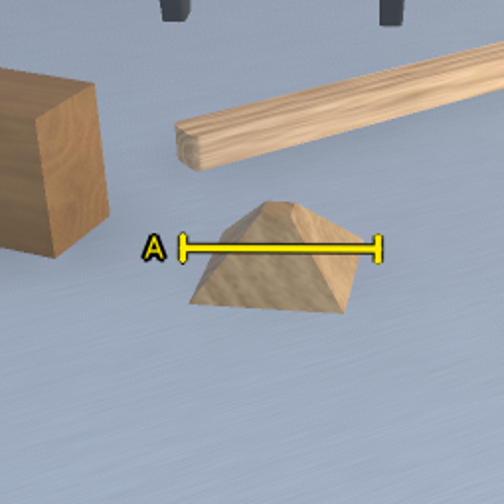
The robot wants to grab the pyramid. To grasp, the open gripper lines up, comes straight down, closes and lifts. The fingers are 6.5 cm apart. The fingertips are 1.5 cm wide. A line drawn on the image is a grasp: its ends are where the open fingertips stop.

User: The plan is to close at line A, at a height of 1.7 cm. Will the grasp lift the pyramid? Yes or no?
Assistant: No
